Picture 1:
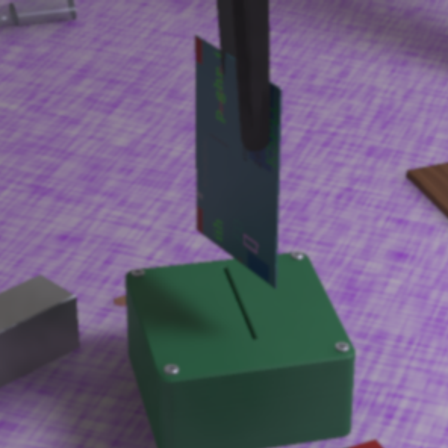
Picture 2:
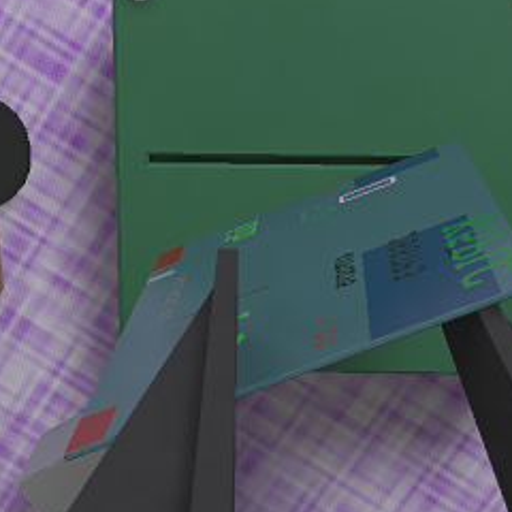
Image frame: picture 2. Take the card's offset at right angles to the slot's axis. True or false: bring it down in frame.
False
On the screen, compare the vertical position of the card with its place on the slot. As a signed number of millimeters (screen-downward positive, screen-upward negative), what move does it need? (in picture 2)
-2.0 mm
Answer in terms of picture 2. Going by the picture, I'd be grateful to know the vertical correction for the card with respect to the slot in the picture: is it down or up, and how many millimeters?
Up, 2.0 mm
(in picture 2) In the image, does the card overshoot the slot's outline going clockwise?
No.
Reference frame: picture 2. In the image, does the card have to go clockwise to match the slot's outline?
Yes.
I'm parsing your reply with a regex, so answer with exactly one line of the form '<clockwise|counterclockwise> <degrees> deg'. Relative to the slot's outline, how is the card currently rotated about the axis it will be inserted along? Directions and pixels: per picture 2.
counterclockwise 22 deg
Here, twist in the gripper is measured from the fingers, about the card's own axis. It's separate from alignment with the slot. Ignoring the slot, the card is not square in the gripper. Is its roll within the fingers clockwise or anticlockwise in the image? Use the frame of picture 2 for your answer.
Anticlockwise
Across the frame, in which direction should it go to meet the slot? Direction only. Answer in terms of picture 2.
left
